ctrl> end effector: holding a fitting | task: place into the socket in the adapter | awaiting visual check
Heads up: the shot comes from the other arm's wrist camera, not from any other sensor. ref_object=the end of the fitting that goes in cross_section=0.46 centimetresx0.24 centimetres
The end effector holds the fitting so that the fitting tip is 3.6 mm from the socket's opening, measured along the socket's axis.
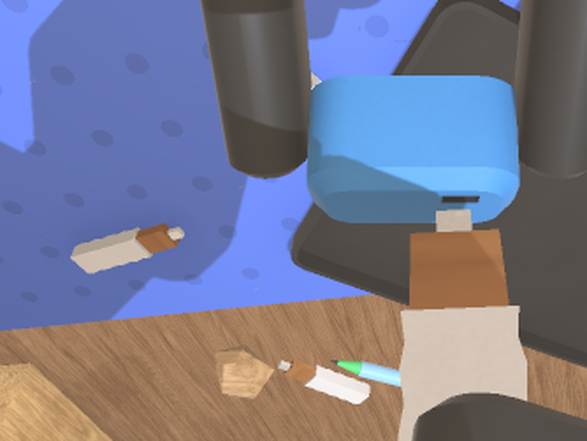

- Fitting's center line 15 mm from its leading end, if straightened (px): x=455, y=328

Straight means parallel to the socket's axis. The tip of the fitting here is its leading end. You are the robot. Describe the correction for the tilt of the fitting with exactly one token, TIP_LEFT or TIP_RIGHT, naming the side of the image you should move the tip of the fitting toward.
TIP_RIGHT

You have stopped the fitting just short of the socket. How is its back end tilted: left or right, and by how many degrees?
Right, 2°
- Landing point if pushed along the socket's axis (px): x=452, y=191

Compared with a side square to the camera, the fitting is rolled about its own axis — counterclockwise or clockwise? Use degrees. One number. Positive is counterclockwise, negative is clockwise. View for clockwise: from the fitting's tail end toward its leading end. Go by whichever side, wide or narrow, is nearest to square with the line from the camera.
-1

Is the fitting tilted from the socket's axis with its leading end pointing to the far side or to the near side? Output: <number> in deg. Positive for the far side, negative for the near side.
31

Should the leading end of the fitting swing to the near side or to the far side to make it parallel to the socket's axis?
Near side
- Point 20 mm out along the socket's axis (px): x=463, y=342
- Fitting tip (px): x=453, y=216
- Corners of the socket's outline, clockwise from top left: x=442, y=195, x=480, y=195, x=478, y=203, x=441, y=203
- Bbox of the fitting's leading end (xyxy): [435, 208, 470, 224]
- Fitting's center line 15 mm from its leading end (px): x=458, y=299
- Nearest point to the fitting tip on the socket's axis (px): x=460, y=224
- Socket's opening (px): x=460, y=199
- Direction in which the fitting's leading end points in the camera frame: [0.00, -0.68, 0.74]

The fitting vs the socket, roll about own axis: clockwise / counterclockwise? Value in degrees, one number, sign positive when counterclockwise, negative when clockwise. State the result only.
4

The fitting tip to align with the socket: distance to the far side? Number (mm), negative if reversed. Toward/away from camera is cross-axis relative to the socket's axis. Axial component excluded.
3.2

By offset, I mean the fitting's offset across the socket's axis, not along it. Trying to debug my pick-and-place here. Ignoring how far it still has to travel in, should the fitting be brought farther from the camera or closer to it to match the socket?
Farther
